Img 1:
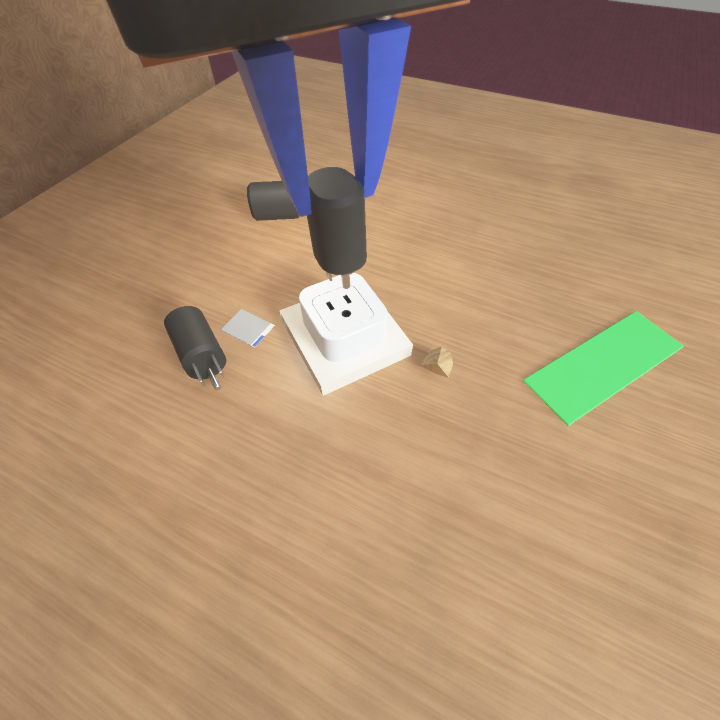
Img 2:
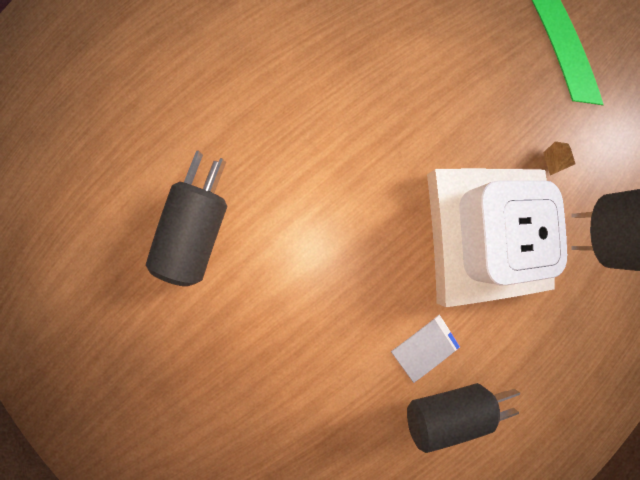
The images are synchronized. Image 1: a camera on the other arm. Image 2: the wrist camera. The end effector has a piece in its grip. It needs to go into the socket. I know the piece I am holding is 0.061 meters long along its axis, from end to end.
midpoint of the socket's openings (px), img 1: (342, 307)
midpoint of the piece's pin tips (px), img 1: (342, 280)
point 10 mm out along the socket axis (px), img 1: (341, 296)
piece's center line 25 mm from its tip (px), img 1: (338, 245)
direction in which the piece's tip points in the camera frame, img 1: [0.04, 0.58, 0.82]
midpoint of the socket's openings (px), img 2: (534, 233)
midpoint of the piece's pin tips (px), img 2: (584, 232)
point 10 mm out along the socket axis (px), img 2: (547, 232)
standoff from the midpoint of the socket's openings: 29.3 mm
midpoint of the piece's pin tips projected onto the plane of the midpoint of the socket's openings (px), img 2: (542, 235)
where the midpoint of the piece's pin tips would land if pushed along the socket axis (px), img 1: (344, 313)
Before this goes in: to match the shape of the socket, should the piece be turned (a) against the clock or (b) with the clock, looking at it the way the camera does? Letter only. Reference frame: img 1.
a
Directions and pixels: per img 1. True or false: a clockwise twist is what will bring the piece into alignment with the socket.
False
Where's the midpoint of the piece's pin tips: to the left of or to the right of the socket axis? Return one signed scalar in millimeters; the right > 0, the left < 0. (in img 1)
+1.3
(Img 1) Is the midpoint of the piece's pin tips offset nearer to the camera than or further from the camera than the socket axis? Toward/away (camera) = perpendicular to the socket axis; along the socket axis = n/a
nearer
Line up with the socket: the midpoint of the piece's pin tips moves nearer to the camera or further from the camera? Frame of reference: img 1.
further
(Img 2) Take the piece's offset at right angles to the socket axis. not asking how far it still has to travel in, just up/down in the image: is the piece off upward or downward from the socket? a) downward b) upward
a
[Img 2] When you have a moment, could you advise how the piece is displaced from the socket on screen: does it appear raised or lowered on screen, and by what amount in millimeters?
Lowered, 0.9 mm
